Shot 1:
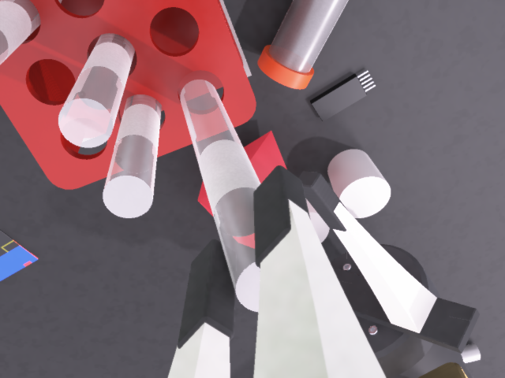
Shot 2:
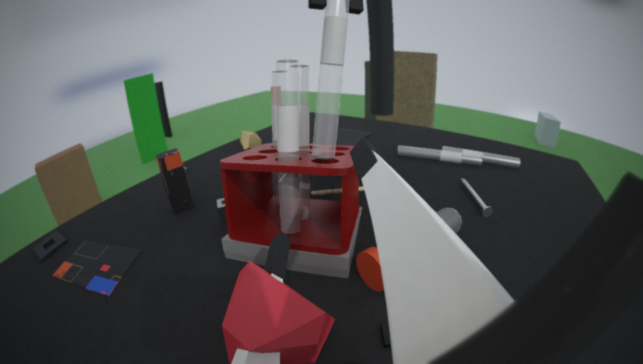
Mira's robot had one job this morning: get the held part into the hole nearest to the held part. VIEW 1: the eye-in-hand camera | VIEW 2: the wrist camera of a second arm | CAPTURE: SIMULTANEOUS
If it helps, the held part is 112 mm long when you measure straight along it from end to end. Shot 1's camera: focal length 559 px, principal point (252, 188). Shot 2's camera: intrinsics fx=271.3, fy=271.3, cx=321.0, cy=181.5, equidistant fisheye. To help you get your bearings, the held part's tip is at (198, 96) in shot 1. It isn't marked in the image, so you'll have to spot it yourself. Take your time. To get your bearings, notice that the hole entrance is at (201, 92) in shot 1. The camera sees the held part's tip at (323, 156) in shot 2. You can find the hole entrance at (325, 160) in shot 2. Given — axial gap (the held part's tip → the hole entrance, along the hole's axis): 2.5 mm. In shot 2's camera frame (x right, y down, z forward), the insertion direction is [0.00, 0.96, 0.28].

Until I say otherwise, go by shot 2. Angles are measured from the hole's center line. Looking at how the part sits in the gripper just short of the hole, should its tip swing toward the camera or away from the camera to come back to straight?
Its tip should swing 3° toward the camera.
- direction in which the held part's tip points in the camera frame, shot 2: [-0.09, 0.94, 0.33]

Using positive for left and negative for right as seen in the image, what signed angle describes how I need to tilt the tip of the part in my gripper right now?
-5°

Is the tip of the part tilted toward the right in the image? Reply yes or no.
no
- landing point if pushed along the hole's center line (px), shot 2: (323, 160)
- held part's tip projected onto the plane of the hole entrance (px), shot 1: (198, 94)

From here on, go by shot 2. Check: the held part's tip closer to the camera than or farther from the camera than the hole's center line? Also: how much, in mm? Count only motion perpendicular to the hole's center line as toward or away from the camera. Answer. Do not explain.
0 mm
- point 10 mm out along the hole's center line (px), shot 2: (325, 144)
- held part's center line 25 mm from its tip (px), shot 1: (208, 121)
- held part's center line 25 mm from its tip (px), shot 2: (327, 116)
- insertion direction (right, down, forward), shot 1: [-0.11, -0.48, 0.87]

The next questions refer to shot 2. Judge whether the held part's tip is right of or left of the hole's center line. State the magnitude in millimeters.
1 mm left
